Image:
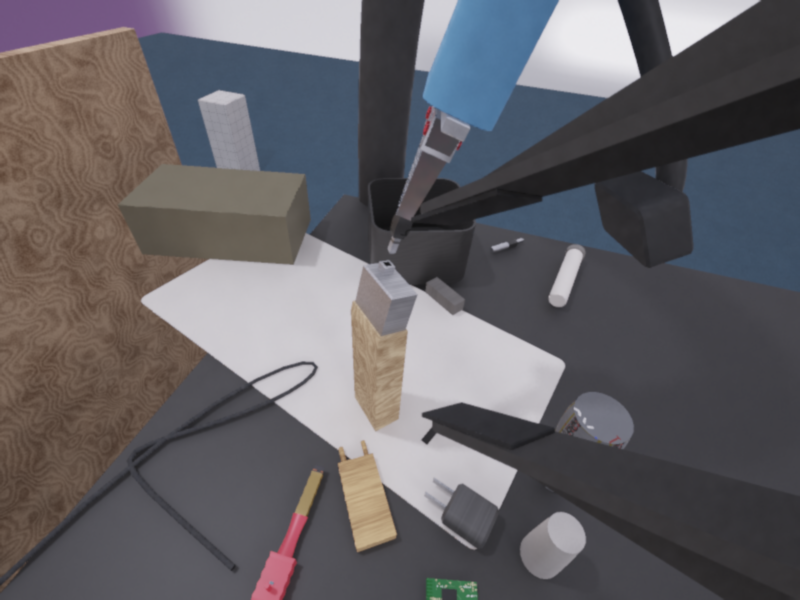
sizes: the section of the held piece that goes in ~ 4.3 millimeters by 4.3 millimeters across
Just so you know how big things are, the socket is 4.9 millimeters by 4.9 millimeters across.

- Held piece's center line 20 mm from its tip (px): (401,225)
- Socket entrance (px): (387,263)
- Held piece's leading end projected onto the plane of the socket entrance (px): (387,263)
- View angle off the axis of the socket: 58 degrees
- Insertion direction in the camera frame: [-0.24, 0.78, 0.58]

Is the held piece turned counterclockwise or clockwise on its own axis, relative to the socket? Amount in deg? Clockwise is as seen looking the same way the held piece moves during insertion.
Can't tell exactly from this view: somewhere between 27 degrees clockwise and 41 degrees counterclockwise. A closer look or another angle would help.
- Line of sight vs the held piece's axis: 60 degrees

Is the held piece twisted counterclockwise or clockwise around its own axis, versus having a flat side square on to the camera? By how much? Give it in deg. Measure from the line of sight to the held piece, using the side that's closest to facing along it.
Unclear from this view: somewhere between 14 degrees counterclockwise and 82 degrees counterclockwise. I'd look again from closer, or from another side.

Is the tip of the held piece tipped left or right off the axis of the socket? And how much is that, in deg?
Left, 5 degrees

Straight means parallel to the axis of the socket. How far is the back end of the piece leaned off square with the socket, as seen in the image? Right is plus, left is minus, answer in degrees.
5°

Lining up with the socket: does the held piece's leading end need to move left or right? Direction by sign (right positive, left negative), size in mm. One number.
-0.2
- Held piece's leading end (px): (390,252)

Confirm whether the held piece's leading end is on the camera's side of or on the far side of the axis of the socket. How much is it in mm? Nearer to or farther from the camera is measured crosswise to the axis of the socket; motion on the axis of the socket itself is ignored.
Far side, 0.2 mm

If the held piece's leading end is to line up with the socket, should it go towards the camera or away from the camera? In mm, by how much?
Towards, 0.2 mm

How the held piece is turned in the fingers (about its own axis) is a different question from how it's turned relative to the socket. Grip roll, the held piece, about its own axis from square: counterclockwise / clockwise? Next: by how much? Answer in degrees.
Hard to tell from this view: somewhere between 4 degrees counterclockwise and 72 degrees counterclockwise. I'd look again from closer, or from another side.
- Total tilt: 5 degrees
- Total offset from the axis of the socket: 0.3 mm
